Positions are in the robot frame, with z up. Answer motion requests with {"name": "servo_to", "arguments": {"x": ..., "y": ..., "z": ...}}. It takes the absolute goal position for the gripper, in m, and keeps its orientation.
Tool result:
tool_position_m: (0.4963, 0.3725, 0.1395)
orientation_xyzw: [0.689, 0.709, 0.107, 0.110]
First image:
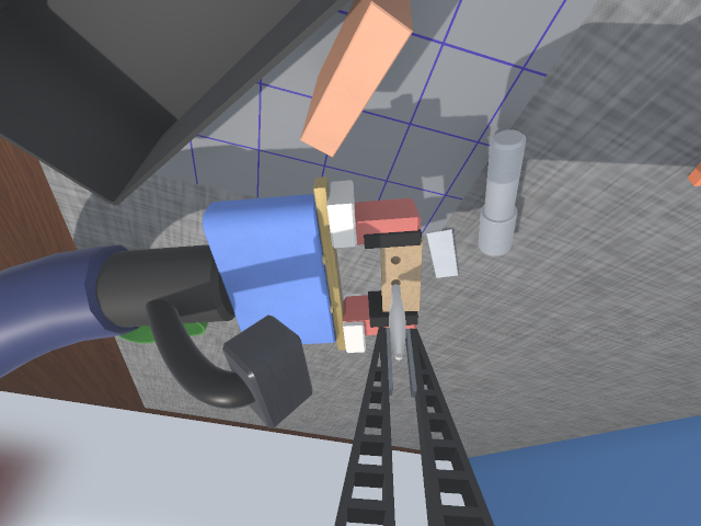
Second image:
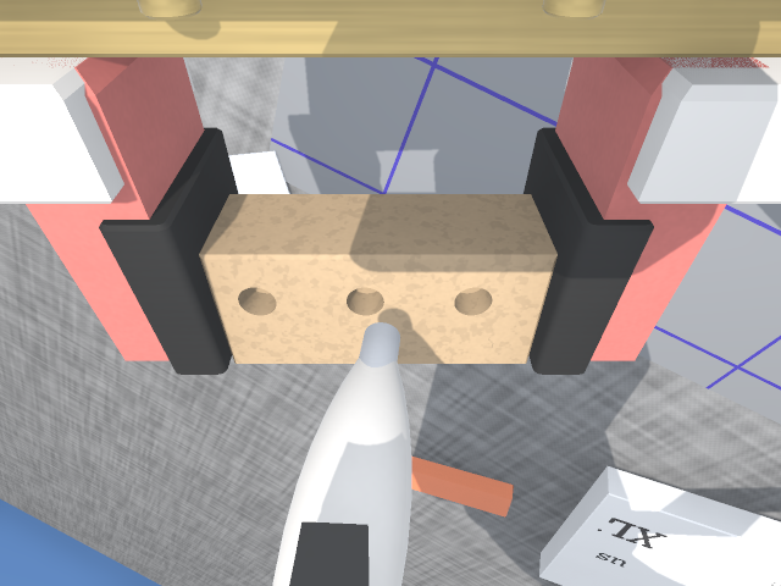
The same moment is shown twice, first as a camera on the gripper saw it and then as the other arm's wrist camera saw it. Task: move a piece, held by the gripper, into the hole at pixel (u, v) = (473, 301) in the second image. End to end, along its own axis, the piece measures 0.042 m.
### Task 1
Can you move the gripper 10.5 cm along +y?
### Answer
{"name": "servo_to", "arguments": {"x": 0.4963, "y": 0.4775, "z": 0.1395}}

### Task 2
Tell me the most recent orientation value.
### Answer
[0.689, 0.709, 0.107, 0.110]
